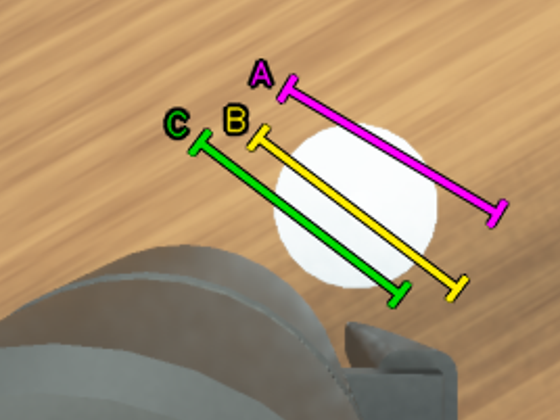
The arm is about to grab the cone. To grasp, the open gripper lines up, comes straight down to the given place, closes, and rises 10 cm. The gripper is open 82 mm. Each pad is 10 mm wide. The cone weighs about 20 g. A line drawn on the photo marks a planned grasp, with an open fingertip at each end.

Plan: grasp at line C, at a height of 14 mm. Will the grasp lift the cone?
No
